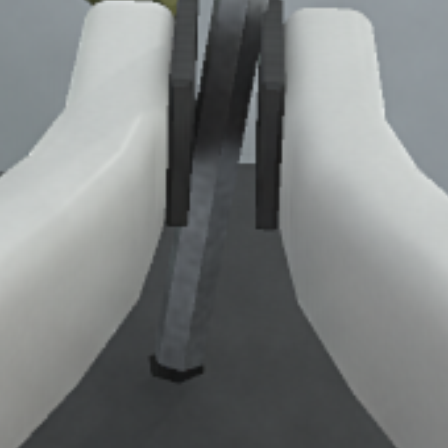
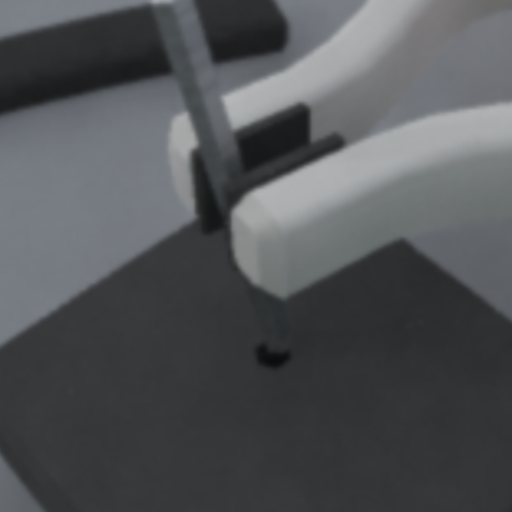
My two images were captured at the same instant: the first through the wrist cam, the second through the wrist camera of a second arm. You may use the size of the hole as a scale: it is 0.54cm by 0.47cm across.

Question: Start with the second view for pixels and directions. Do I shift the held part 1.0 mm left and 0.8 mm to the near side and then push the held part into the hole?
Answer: Not yet. Swing the held part's top 10 deg right and 2 deg to the near side, pivoting on its leading end. Twist it 3 deg clockwise, as seen from its top. Then make that move, and push it straight in.
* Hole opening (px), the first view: (176, 364)
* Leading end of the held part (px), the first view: (177, 360)
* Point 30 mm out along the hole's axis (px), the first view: (184, 63)
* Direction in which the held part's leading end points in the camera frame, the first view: [-0.18, 0.93, 0.31]
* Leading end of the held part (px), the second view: (280, 342)
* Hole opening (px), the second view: (272, 353)
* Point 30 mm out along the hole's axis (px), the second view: (266, 196)
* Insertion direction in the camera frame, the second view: [0.03, 0.57, 0.82]
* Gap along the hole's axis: 1.5 mm
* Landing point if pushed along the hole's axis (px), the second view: (280, 348)
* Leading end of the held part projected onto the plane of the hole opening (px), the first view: (177, 373)
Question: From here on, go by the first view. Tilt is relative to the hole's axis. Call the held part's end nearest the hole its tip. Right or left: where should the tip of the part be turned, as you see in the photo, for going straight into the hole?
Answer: right
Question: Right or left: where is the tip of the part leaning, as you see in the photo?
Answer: left
